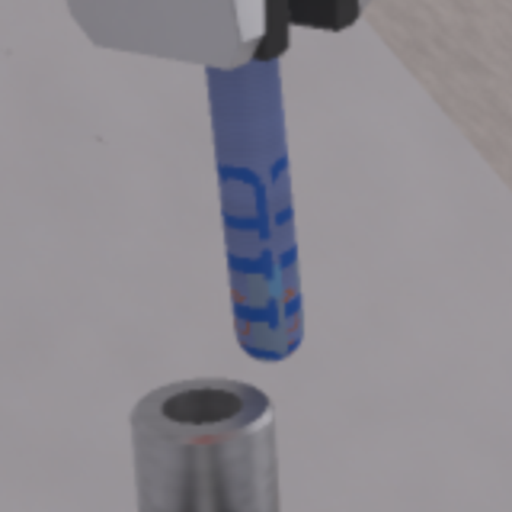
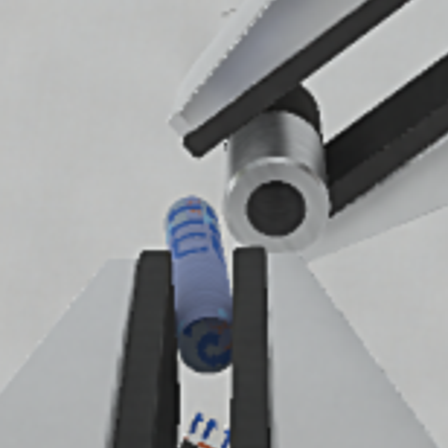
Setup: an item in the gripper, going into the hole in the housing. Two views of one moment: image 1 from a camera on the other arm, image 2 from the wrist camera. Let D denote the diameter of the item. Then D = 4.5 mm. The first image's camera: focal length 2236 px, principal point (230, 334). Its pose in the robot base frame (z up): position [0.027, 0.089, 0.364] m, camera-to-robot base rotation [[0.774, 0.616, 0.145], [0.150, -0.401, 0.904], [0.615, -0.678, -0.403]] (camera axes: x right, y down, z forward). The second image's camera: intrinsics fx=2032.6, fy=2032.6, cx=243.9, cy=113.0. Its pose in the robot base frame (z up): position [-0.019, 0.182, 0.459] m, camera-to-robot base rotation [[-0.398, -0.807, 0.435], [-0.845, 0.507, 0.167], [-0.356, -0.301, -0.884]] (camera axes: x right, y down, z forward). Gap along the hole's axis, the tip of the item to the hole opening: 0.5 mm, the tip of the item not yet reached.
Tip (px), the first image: (272, 357)
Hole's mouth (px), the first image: (201, 406)
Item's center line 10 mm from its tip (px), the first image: (257, 216)
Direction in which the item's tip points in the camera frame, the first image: [0.10, 0.89, 0.45]
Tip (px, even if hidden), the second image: (190, 214)
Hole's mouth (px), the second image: (276, 209)
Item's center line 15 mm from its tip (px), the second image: (199, 282)
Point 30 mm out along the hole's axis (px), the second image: (281, 359)
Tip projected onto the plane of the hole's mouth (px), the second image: (190, 212)
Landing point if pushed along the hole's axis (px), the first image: (273, 364)
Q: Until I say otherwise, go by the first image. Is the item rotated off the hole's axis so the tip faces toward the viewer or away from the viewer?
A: Away
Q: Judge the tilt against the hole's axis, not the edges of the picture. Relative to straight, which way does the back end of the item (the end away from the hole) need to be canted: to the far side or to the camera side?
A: Far side
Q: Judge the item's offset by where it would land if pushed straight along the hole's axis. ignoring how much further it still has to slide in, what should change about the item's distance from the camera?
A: make it closer
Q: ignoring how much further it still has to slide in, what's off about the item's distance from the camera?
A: it's too far
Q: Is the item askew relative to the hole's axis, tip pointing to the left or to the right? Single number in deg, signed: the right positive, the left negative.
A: +2.8
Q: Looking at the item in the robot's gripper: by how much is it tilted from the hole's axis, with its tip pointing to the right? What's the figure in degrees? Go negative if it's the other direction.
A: +2.8
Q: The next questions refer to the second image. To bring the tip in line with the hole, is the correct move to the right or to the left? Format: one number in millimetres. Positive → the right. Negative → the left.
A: +7.3
